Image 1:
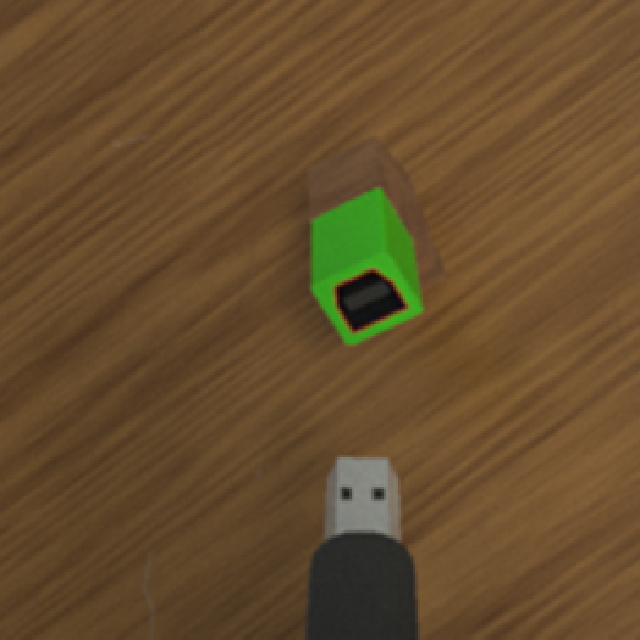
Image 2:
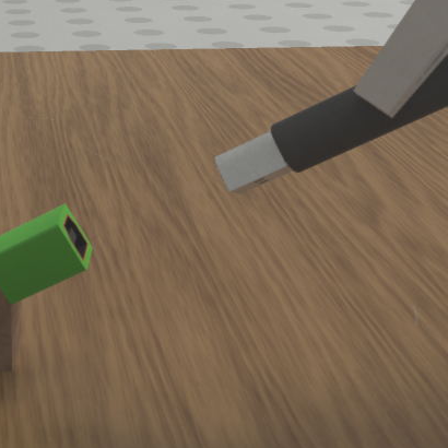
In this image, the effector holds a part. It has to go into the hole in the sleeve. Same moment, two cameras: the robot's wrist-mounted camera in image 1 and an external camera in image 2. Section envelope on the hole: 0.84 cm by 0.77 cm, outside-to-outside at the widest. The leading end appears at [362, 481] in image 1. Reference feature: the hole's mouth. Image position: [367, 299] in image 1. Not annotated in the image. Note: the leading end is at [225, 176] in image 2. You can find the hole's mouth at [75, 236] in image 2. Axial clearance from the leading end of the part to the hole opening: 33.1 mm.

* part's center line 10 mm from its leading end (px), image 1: [362, 550]
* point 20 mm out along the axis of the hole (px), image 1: [373, 390]
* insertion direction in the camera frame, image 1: [-0.01, -0.37, 0.93]
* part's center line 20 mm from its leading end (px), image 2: [324, 131]
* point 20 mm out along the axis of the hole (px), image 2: [161, 194]
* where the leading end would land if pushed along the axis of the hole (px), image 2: [77, 246]
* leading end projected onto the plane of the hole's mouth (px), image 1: [353, 314]
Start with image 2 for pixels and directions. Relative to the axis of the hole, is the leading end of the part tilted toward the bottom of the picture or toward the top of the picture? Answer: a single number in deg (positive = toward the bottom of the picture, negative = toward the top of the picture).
-0.8
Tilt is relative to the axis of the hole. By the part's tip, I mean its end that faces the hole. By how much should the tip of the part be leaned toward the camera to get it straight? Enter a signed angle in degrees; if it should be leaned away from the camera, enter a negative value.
2.5°
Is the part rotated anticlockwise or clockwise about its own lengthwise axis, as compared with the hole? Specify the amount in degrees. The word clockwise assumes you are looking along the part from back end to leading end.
clockwise, 28.4 degrees
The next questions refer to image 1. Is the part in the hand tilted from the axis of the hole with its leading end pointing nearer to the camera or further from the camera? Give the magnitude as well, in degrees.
nearer, 1.1 degrees
